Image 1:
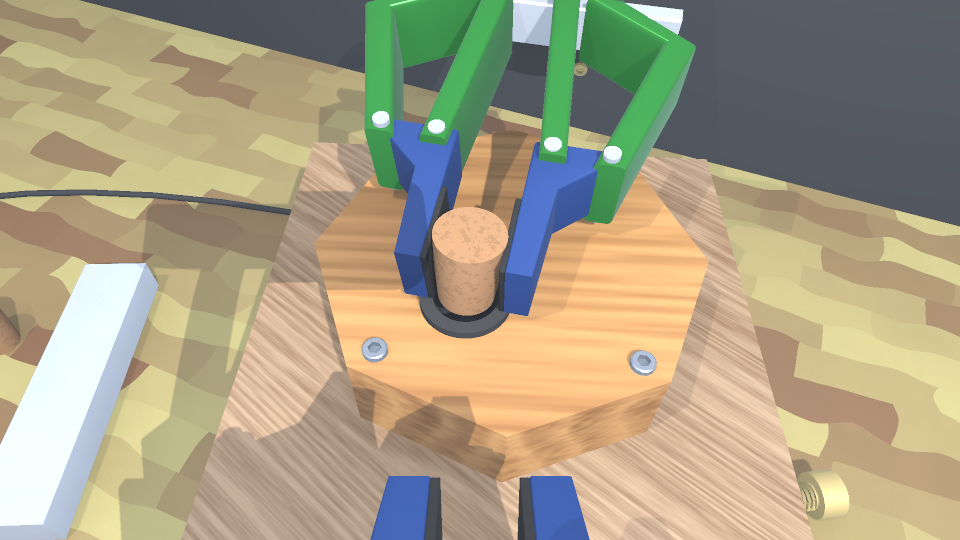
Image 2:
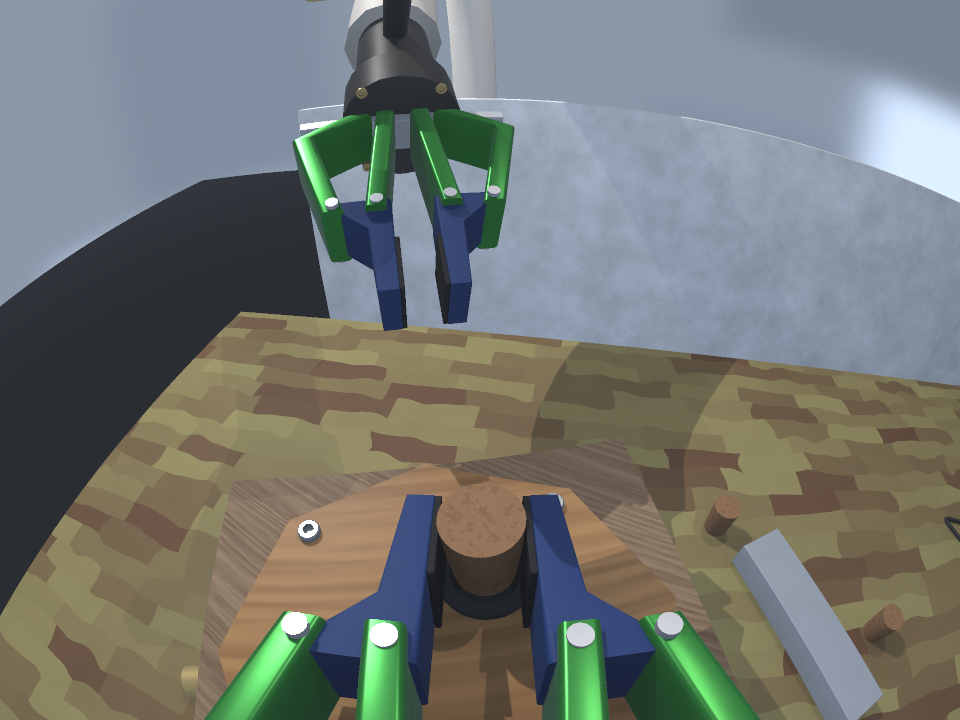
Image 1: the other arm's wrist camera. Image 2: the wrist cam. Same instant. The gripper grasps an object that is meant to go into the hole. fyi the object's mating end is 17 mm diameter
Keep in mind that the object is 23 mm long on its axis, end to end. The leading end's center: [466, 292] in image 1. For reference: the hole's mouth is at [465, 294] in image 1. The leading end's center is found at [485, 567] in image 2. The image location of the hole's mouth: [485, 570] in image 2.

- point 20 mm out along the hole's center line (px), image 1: [465, 243]
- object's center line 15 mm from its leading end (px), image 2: [482, 537]
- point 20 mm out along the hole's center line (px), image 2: [486, 528]
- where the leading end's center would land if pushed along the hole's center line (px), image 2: [485, 570]
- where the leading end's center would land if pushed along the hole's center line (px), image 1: [466, 294]

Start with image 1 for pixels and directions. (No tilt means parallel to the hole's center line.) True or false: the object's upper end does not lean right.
false

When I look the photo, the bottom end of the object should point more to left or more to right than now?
right

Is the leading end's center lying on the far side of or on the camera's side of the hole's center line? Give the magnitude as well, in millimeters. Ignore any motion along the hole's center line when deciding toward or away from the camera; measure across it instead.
0 mm

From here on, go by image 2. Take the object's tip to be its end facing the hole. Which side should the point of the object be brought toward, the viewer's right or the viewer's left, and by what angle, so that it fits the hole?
The viewer's left, 2.2°

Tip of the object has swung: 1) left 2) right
2
